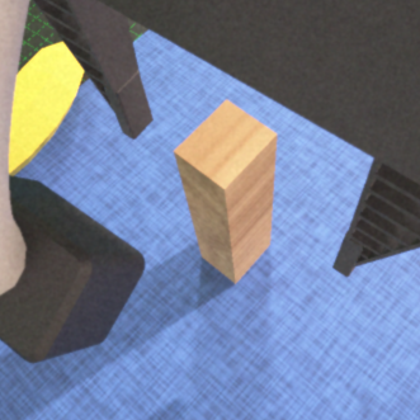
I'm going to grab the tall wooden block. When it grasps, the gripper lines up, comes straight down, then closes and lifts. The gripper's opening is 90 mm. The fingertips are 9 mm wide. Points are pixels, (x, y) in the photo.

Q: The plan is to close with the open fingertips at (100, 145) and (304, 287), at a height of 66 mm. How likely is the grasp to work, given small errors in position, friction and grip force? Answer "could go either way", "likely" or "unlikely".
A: could go either way
